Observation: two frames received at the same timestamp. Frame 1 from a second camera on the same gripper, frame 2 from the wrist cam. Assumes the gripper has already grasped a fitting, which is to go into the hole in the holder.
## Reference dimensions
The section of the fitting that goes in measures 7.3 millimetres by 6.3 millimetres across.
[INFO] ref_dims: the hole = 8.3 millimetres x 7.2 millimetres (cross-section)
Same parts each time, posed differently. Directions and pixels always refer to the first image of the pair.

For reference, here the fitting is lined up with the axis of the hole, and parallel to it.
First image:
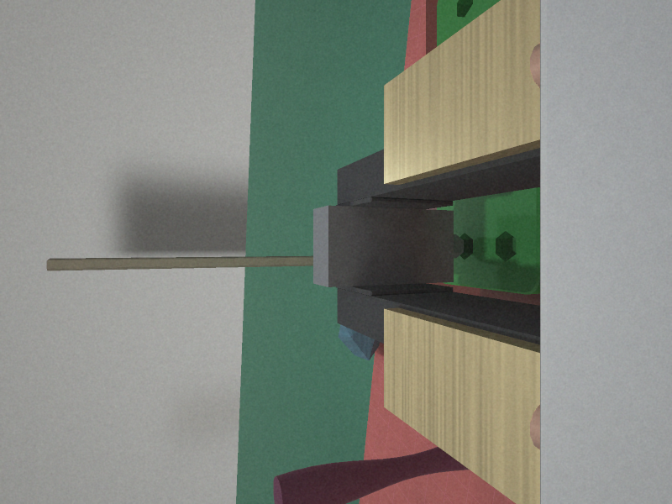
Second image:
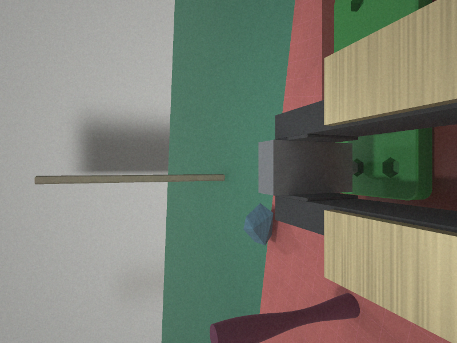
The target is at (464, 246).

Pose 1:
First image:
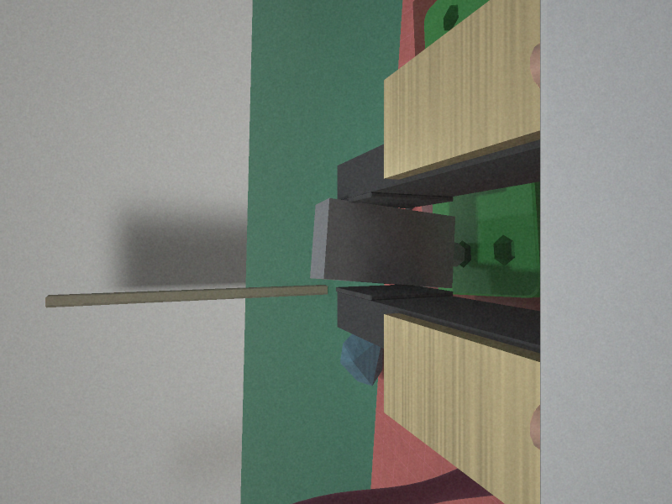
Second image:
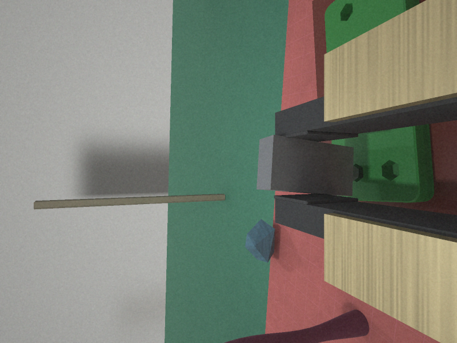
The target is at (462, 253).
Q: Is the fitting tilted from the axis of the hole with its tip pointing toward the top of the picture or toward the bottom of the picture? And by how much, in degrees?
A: 6 degrees down

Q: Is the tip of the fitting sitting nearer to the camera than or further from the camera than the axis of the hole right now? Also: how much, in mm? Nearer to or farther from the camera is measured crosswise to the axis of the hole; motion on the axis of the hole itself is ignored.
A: 0.4 mm further

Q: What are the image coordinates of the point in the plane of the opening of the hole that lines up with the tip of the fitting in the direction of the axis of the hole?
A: (461, 254)

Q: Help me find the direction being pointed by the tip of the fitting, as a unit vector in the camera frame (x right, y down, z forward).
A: [0.93, 0.10, 0.34]

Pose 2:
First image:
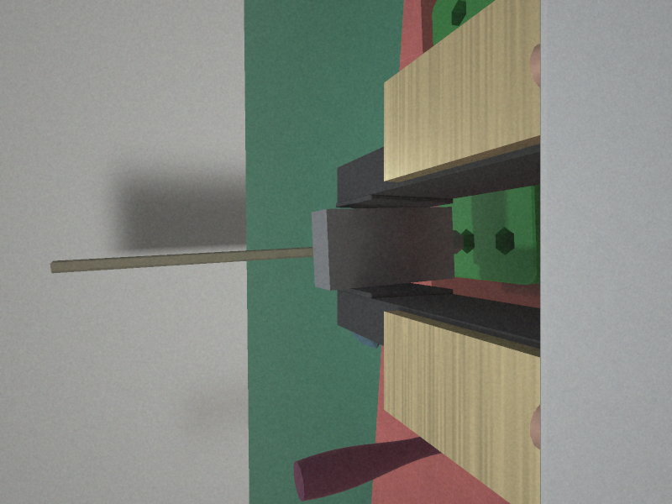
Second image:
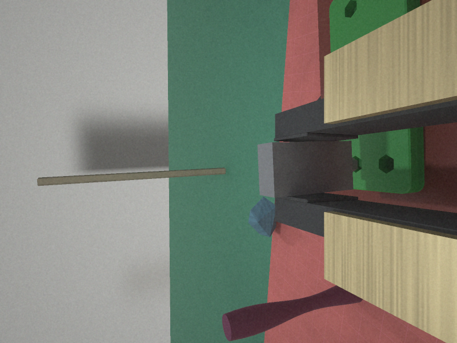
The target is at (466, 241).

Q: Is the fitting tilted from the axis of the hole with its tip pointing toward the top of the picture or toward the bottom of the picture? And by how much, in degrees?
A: 0 degrees

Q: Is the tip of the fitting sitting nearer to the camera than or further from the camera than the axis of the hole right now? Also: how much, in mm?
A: 7.7 mm nearer

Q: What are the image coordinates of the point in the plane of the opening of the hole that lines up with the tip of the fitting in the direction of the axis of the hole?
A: (483, 240)

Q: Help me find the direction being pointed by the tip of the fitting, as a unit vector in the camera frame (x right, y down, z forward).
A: [0.93, -0.05, 0.38]

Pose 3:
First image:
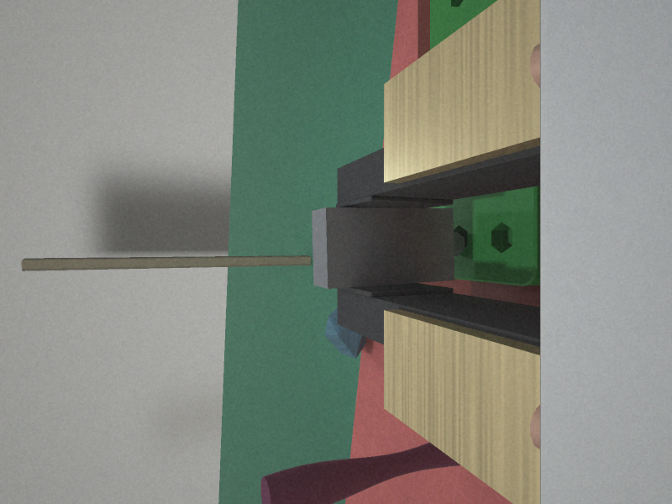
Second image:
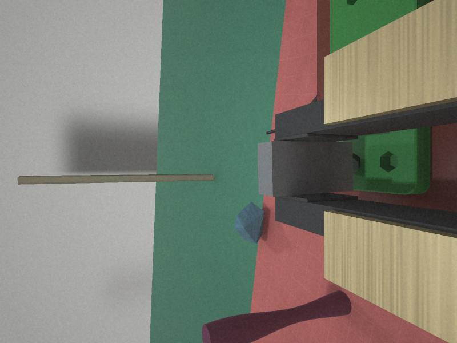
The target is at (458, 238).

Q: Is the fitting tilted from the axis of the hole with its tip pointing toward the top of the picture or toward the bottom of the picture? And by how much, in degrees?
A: 2 degrees up

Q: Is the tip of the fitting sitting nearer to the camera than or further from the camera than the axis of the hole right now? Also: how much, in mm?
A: 0.1 mm nearer

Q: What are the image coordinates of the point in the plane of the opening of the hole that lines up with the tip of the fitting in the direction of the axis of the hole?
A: (459, 243)

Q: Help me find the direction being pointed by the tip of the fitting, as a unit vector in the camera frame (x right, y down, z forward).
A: [0.93, -0.03, 0.36]

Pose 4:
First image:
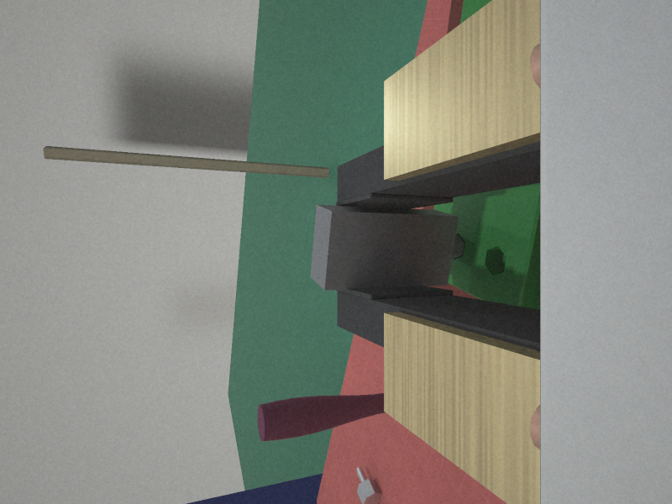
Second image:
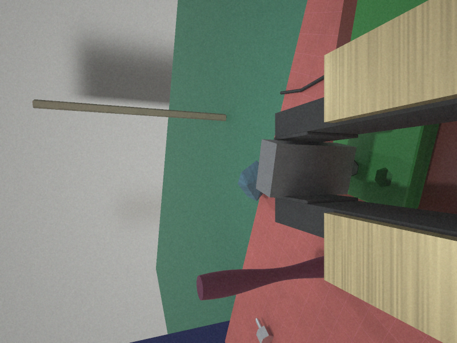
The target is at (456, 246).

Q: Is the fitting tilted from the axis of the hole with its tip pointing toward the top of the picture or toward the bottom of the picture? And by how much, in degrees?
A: 0 degrees

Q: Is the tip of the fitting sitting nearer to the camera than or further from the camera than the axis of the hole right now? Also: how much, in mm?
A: 0.5 mm nearer

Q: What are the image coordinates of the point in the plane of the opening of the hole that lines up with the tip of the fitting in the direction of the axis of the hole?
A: (457, 246)

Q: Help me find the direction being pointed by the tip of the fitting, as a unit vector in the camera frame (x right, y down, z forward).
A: [0.93, 0.00, 0.38]
